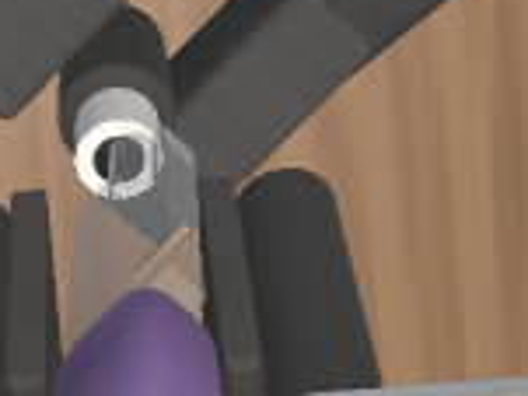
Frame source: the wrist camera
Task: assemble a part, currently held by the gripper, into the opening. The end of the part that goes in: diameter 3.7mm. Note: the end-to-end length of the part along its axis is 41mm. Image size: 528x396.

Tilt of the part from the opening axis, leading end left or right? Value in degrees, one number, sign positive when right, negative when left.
2

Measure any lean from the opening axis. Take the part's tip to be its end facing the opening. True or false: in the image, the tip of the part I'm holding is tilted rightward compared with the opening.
True

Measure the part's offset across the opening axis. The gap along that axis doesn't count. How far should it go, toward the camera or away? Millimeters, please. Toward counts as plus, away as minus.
-4 mm

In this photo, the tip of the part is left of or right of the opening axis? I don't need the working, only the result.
Right

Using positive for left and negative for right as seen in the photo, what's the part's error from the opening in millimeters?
-1 mm

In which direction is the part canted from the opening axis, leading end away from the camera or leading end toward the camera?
Away

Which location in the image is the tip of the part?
[134, 153]

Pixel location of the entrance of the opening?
[119, 159]

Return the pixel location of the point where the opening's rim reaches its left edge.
[92, 161]

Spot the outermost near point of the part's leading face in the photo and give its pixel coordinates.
[132, 130]

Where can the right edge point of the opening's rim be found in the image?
[145, 157]

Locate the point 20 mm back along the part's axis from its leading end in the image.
[134, 274]

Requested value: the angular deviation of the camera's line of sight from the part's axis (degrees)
22

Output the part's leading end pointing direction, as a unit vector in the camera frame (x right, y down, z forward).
[-0.06, -0.28, 0.96]

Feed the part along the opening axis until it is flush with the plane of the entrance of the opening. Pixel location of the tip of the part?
[131, 117]

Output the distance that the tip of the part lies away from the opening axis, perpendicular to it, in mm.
4
